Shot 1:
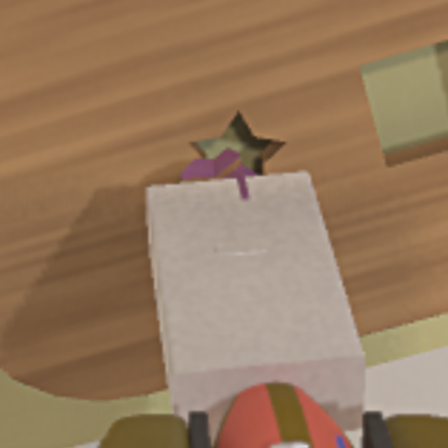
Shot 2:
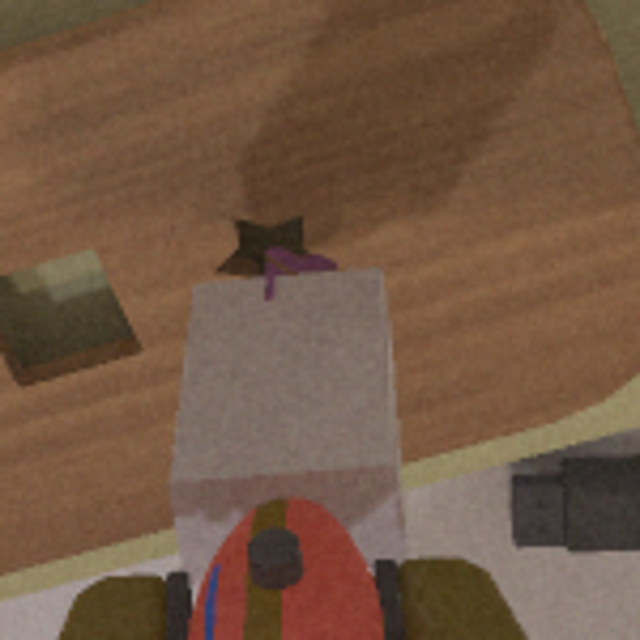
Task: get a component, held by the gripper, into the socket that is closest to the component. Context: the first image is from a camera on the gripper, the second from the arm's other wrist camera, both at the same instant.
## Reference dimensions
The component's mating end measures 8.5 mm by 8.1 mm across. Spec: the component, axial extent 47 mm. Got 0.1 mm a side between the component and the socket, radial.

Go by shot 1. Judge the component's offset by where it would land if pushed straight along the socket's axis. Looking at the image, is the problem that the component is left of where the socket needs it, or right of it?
It's left of it.

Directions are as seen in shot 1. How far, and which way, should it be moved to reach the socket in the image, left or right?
2 mm right

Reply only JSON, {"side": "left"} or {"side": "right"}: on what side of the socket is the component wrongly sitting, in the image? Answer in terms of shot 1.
{"side": "left"}

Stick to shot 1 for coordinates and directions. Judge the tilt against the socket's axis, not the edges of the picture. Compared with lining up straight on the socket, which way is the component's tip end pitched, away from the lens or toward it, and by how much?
Toward the lens, 7.4°

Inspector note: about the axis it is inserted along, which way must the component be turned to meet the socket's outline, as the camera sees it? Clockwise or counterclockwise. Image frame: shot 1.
counterclockwise
